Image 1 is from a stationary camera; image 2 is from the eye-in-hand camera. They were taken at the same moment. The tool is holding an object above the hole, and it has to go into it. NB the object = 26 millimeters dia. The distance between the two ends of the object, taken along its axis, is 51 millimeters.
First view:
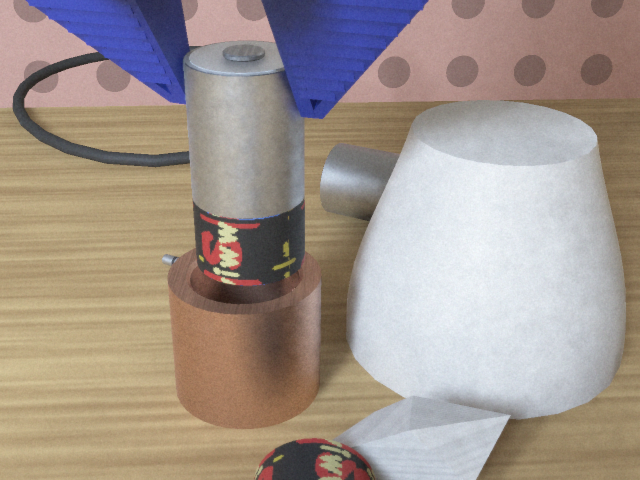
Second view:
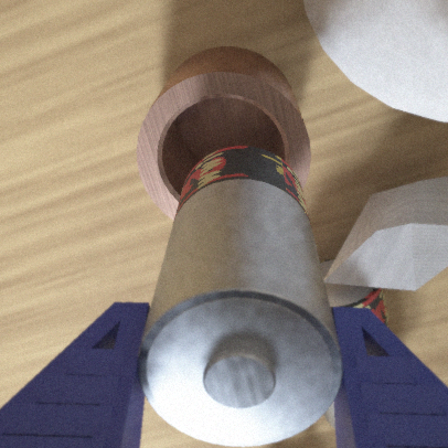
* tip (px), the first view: (251, 258)
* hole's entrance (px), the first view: (244, 273)
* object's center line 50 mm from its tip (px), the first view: (243, 56)
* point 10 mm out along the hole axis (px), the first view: (243, 238)
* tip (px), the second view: (242, 203)
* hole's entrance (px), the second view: (223, 159)
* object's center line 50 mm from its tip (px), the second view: (239, 375)
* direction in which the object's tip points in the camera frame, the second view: [0.03, -0.42, 0.91]
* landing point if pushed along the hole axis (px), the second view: (242, 187)
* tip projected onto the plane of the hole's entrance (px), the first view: (251, 288)
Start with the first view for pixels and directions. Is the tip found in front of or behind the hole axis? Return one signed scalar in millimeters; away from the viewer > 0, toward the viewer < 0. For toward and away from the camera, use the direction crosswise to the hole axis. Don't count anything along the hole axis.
-7.8
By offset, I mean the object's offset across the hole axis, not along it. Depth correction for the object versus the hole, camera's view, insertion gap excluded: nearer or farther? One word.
farther
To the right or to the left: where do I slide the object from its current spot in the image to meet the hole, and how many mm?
To the left, 1.6 mm
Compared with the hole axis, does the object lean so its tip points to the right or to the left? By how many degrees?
0°
